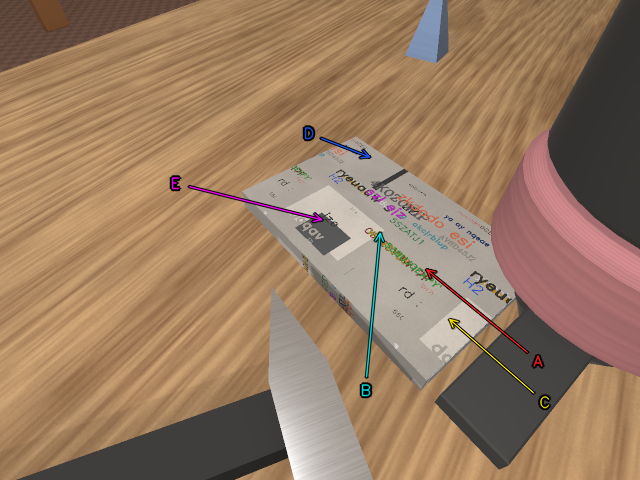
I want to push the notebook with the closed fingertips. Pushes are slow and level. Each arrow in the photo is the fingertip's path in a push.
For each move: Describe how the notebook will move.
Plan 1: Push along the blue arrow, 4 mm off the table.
It slides, and turns clockwise by about 10° (seen from above).
